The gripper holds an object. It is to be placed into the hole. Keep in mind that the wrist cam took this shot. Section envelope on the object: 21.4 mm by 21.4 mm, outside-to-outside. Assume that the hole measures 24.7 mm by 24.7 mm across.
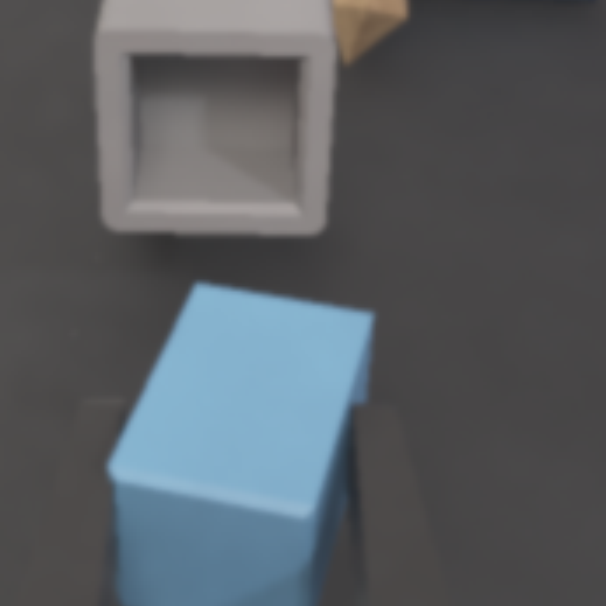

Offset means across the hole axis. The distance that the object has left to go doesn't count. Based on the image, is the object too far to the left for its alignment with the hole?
No
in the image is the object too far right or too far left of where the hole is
too far right
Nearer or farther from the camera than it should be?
farther
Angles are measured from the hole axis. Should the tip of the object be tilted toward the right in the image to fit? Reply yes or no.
no
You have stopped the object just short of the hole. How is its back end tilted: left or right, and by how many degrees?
Left, 14°
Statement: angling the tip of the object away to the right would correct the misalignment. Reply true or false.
false
